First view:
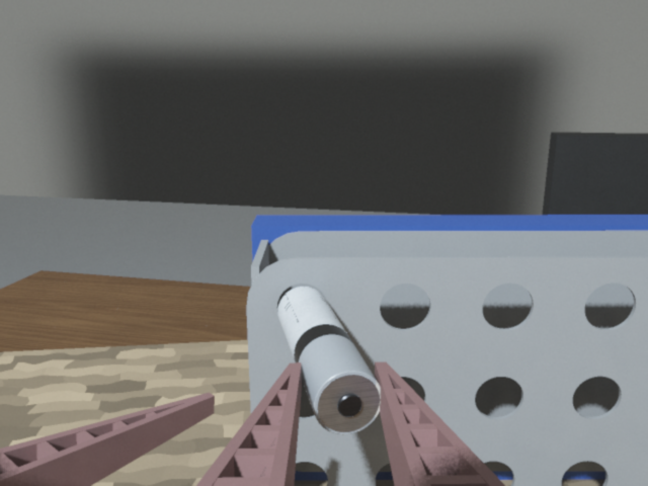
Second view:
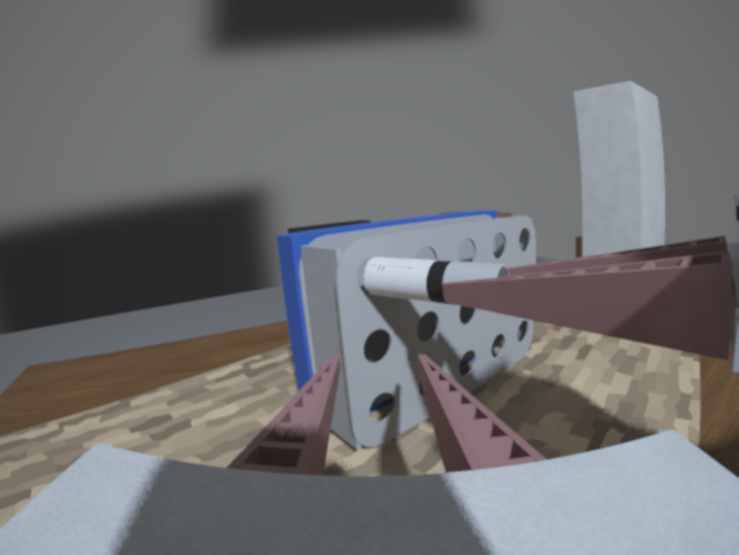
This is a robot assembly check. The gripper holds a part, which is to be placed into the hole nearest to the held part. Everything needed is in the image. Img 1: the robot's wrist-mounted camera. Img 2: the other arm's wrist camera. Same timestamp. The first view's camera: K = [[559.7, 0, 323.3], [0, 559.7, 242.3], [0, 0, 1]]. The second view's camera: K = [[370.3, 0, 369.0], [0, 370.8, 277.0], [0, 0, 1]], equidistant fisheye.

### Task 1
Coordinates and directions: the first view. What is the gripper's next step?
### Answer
Swing the part's tail end 12° to the left, pivoting on its tip. Then push it straight in.
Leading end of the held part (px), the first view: (302, 309)
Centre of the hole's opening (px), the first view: (302, 307)
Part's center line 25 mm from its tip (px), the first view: (316, 338)
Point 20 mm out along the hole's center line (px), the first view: (300, 330)
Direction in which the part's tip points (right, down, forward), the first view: [-0.22, -0.26, 0.94]
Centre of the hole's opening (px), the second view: (372, 275)
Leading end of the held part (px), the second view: (375, 275)
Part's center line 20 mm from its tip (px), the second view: (409, 278)
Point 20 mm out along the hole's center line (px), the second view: (399, 280)
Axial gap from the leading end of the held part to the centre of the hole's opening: 1.9 mm
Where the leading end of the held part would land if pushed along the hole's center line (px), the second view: (372, 275)
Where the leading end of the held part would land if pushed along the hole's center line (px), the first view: (302, 307)
